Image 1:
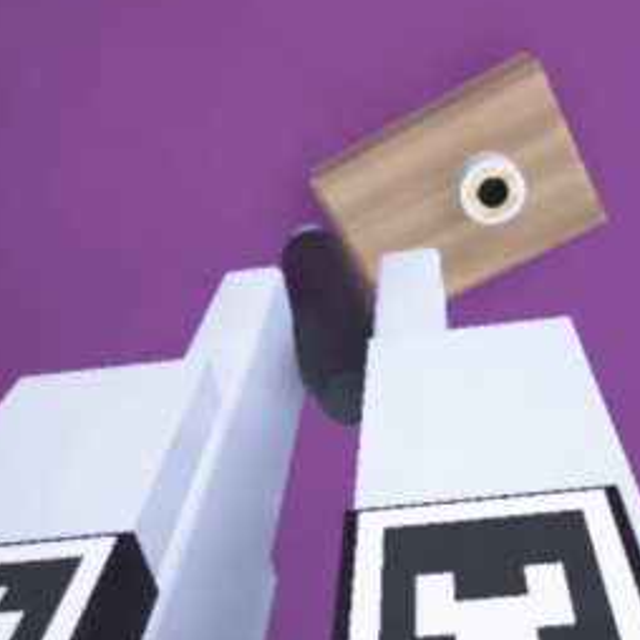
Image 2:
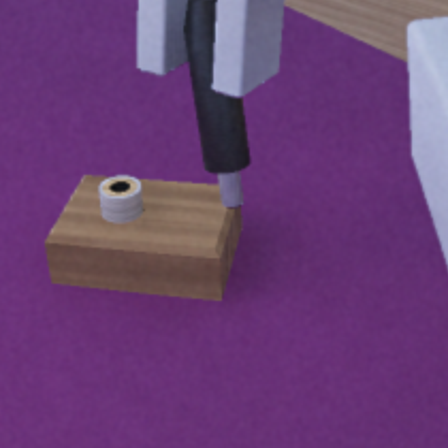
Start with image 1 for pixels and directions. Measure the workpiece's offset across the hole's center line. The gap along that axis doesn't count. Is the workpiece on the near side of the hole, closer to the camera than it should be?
No
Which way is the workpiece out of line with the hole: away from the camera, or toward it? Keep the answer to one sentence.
It is out of line away from the camera.
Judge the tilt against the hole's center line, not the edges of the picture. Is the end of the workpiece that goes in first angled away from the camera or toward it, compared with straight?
toward
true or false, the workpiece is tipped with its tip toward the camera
true
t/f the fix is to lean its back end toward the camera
true
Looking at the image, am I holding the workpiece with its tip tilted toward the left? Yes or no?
Yes
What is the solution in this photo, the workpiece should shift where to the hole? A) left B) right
B
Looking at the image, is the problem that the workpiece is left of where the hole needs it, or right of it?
It's left of it.
